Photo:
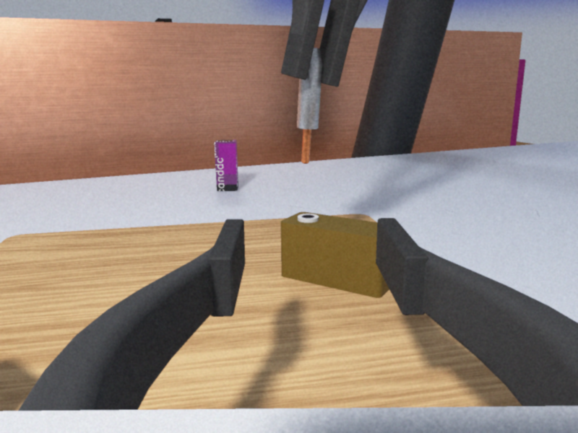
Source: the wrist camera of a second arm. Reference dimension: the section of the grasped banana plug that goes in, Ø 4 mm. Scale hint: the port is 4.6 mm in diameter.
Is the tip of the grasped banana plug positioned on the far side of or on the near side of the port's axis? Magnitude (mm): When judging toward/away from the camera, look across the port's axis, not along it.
1 mm to the near side

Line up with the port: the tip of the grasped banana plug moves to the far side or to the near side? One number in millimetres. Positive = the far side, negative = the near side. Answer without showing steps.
1

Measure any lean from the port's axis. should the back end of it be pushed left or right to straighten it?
left

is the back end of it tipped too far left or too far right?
right

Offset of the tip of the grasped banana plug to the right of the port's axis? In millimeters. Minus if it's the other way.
-1

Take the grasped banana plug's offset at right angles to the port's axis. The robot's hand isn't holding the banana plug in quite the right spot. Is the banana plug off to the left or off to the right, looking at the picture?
It's off to the left.

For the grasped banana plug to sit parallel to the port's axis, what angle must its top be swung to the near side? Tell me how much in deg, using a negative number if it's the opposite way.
-4

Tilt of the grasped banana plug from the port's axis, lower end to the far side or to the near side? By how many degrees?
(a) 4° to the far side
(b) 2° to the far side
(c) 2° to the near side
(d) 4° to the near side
a

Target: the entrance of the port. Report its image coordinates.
(308, 216)

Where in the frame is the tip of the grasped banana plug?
(305, 163)

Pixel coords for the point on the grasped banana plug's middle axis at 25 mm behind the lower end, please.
(308, 112)

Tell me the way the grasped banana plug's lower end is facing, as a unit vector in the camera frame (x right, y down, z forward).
[-0.05, 0.94, 0.35]

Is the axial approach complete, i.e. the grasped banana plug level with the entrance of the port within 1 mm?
No

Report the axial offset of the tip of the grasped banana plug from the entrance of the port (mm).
28

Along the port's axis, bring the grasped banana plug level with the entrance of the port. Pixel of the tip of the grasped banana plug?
(305, 217)

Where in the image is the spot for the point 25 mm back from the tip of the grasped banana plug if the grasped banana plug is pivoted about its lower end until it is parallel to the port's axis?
(305, 112)

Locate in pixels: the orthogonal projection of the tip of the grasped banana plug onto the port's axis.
(308, 162)
